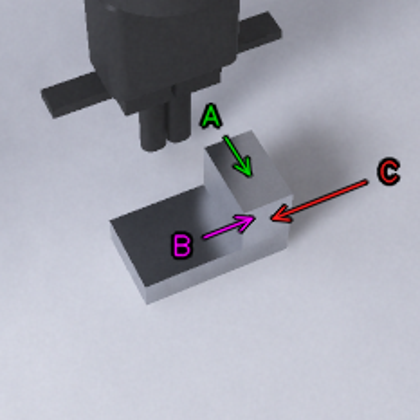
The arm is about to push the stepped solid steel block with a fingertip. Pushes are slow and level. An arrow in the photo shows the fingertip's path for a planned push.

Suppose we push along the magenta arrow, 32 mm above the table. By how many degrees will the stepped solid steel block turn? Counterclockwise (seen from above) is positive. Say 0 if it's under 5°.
27
